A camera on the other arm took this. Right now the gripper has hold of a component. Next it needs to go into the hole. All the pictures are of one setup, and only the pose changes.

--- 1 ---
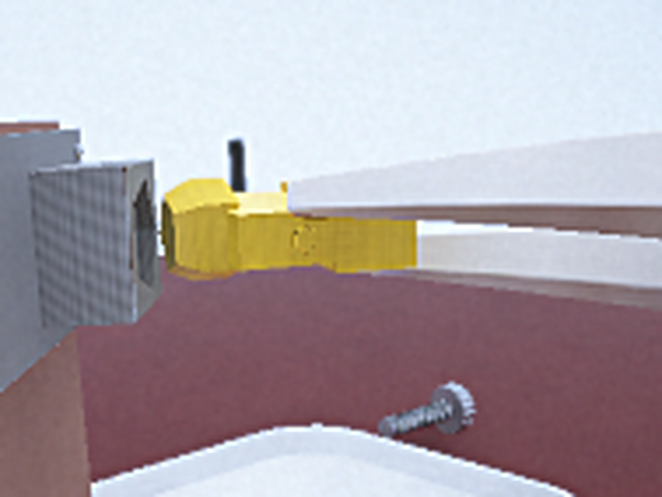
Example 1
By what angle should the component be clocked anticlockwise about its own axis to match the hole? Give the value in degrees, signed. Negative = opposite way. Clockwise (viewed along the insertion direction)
-3
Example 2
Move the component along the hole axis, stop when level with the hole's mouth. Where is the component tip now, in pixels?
(145, 235)

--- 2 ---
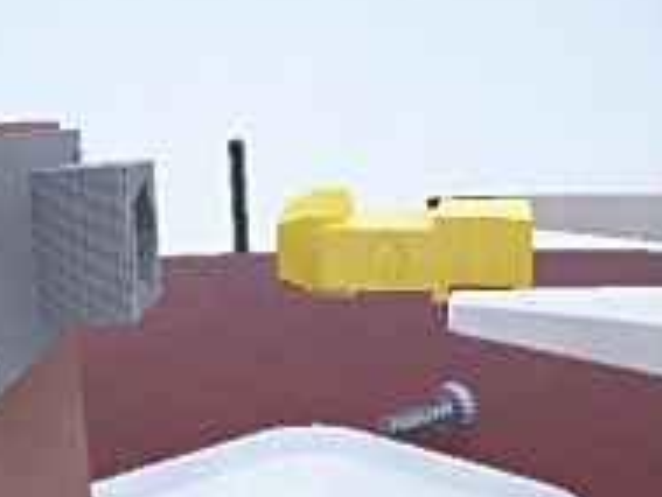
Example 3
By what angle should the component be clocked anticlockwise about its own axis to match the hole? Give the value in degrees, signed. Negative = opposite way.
-1
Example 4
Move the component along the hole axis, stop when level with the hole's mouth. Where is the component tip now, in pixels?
(141, 252)

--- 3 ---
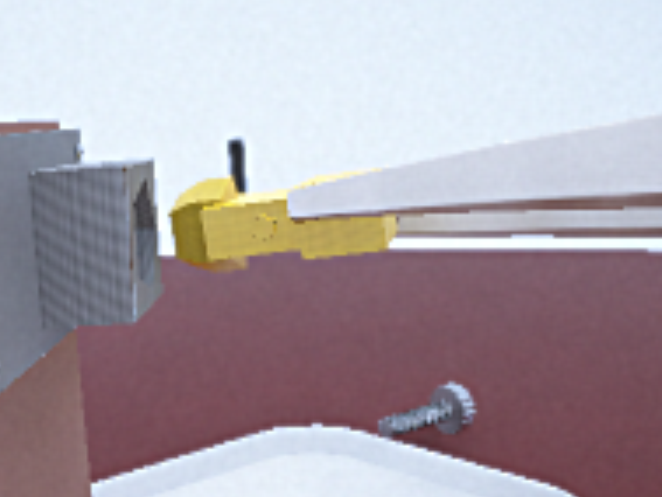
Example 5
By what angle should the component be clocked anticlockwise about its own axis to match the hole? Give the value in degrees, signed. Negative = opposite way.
0
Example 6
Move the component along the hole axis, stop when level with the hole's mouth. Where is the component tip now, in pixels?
(165, 232)
